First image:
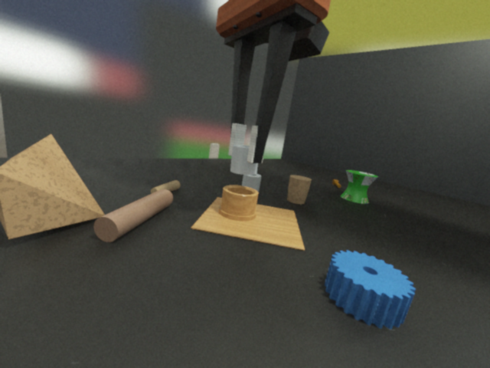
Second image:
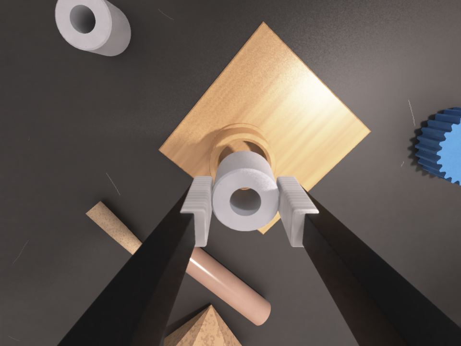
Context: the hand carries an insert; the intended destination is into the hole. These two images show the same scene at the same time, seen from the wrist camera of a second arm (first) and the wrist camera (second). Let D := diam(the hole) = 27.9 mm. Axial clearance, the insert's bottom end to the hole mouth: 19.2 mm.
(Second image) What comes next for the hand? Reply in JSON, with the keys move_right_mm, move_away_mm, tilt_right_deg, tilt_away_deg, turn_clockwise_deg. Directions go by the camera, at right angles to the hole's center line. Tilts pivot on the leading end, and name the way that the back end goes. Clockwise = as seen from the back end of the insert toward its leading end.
{"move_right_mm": 0.0, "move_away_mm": 0.0, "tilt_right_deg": 2, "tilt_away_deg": -2, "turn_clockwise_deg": 0}
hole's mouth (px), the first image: (240, 189)
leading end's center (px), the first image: (243, 172)
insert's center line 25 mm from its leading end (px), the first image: (246, 147)
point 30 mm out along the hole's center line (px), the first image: (245, 161)
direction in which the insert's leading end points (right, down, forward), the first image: [-0.10, 0.97, 0.24]
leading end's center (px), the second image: (244, 177)
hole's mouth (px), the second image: (242, 166)
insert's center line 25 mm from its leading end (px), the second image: (245, 200)
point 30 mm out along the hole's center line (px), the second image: (245, 185)
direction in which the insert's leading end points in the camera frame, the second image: [0.03, -0.33, 0.94]
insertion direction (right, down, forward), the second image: [0.01, -0.30, 0.95]
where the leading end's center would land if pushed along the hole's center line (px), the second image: (242, 166)
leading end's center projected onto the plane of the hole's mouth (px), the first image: (240, 189)
